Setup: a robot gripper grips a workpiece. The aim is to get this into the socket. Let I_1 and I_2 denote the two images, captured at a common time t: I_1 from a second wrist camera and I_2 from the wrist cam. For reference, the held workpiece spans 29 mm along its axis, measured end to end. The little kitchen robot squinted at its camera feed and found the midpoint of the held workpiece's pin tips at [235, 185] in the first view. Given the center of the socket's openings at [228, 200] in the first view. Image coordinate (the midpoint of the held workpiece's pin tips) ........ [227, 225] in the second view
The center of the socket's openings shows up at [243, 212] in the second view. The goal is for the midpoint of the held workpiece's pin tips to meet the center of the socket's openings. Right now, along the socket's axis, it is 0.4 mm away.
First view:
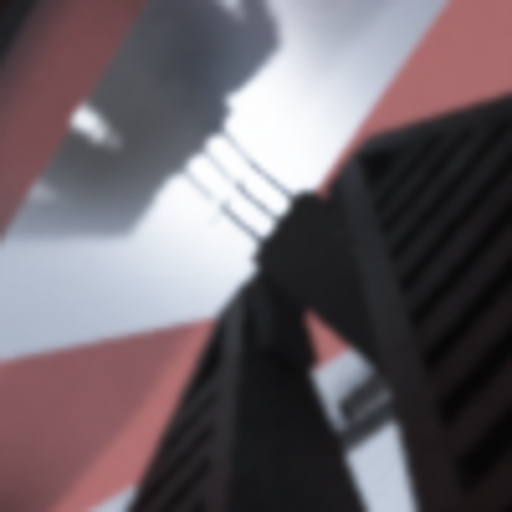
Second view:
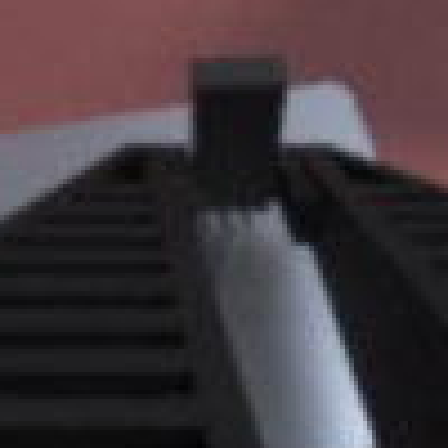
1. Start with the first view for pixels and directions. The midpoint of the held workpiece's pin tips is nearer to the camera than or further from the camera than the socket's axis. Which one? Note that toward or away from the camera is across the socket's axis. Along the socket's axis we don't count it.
nearer
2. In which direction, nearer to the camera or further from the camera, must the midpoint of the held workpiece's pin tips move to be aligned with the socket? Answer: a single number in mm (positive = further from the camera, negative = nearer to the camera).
2
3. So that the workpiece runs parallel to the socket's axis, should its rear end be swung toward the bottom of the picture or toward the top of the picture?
down
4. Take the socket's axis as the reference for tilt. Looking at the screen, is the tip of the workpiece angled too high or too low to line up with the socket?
Too low
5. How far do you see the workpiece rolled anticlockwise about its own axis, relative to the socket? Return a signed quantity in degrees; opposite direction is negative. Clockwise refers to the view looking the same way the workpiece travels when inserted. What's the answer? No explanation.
-11
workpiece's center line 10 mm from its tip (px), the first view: [310, 248]
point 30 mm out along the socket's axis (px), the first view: [445, 418]
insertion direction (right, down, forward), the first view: [-0.63, -0.66, 0.41]
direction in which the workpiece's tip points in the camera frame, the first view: [-0.67, -0.60, 0.44]
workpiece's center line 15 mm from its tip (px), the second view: [233, 154]
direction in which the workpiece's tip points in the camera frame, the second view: [0.07, 0.53, 0.85]
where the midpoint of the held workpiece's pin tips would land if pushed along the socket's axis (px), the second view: [227, 226]
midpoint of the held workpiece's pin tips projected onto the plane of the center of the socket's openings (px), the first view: [233, 182]
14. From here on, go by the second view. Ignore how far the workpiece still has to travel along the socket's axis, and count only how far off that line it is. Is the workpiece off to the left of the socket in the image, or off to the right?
It's off to the left.
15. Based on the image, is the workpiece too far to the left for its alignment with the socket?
Yes
